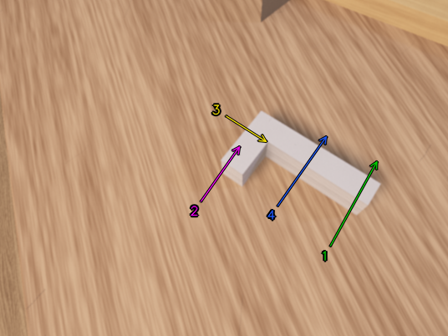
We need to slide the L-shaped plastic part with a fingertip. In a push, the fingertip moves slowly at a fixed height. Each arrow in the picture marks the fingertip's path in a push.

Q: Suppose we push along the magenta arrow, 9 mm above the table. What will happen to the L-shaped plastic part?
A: It slides, and turns clockwise by about 20° (seen from above).
